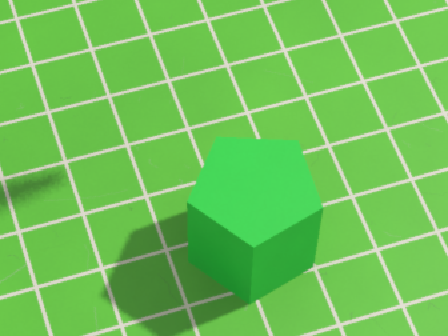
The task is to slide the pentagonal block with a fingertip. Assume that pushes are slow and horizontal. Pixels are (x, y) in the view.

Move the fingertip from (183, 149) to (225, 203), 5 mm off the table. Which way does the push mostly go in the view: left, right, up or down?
down

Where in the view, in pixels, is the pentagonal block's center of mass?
(253, 217)

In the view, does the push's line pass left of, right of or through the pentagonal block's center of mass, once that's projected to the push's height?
Through it

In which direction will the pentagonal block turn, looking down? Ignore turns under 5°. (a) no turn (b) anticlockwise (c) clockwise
a
